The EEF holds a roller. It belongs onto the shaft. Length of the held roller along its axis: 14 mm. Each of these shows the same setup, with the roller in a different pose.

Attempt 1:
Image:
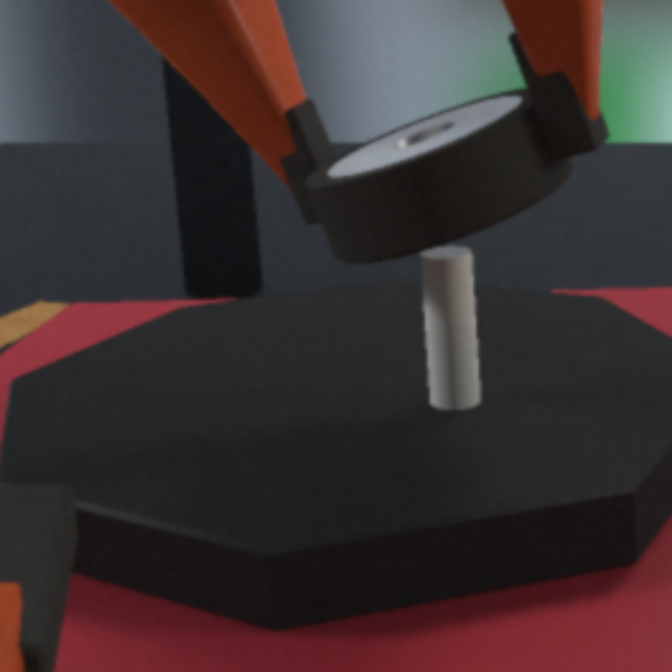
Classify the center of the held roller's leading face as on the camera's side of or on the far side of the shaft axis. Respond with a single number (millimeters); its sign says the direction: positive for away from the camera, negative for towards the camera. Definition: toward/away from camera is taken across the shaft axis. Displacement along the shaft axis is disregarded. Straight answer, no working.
-4.1
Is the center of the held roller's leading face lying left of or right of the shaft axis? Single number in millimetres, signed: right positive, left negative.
1.7
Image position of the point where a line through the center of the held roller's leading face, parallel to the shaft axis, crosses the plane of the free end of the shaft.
[456, 257]
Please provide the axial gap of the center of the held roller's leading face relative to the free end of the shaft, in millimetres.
8.2

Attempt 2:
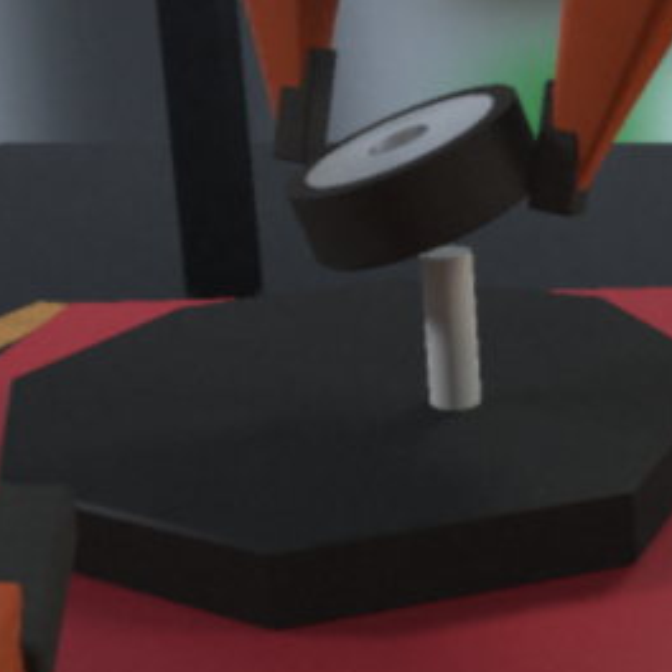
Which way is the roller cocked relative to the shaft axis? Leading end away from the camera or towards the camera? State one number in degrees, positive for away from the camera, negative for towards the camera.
5.6
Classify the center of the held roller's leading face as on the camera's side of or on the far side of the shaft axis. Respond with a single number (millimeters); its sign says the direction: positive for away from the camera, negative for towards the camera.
0.8
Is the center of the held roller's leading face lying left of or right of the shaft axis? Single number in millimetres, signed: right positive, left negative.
-2.3
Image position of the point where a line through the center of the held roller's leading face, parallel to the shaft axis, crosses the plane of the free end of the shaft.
[433, 251]
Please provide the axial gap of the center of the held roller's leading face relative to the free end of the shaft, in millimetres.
7.5

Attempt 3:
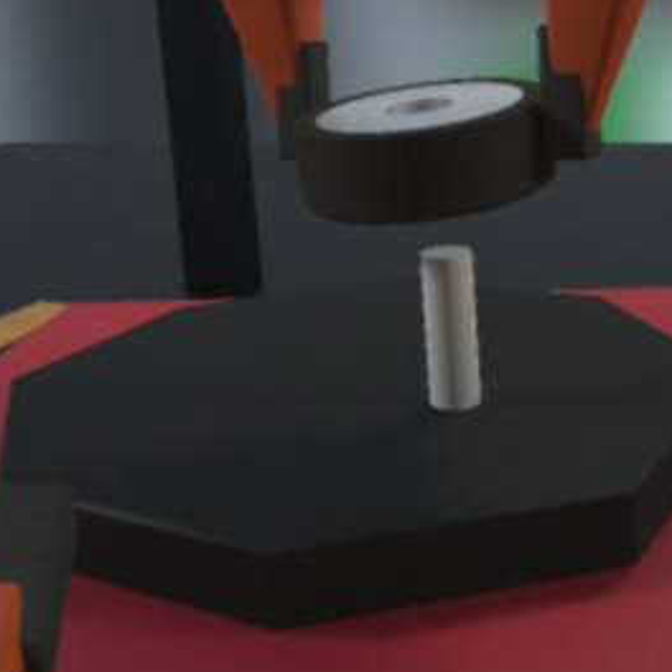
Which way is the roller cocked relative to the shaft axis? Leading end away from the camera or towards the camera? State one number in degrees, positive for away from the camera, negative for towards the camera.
4.4
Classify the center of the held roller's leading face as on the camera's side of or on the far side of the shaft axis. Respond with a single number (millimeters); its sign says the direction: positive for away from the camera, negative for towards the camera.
-3.4
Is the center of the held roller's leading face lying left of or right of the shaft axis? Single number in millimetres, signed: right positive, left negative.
-2.1
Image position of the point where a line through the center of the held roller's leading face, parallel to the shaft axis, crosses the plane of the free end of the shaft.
[434, 257]
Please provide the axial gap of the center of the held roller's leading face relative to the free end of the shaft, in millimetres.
12.8

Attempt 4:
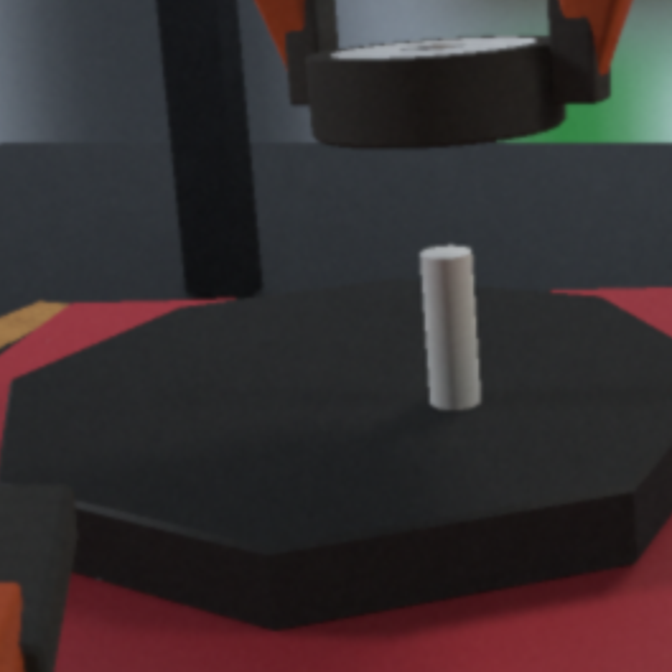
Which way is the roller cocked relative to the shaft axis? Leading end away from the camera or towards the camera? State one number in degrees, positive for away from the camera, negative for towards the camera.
0.0
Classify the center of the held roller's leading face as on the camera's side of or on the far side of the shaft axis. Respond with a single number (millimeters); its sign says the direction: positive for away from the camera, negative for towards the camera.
0.0
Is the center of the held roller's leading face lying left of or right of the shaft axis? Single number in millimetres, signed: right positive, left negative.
0.0
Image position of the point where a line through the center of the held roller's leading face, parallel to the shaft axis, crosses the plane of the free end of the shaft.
[445, 252]
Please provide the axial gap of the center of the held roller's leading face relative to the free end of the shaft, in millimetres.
22.2
